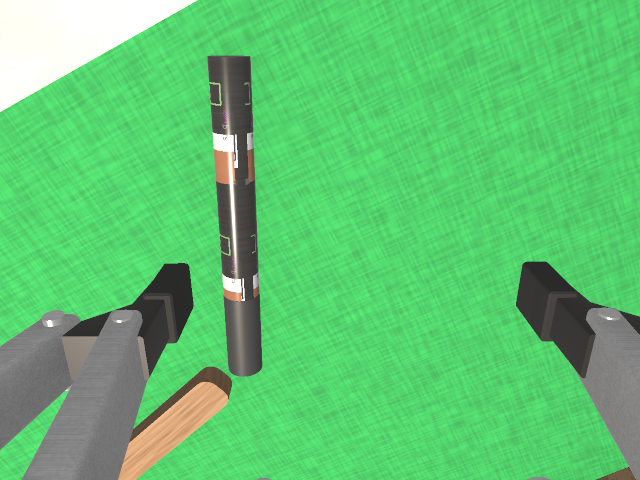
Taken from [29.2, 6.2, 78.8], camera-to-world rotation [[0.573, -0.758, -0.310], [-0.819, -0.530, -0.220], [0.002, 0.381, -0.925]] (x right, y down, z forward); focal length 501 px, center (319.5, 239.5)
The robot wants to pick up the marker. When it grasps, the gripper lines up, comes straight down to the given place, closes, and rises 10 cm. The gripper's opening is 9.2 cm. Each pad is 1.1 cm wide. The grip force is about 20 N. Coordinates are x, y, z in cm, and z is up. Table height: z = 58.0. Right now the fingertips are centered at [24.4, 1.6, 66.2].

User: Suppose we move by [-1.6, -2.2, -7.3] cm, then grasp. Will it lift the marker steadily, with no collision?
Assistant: No

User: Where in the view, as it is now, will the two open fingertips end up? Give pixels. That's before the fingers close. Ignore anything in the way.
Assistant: [256, 260] and [467, 259]

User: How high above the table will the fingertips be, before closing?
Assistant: 0.9 cm
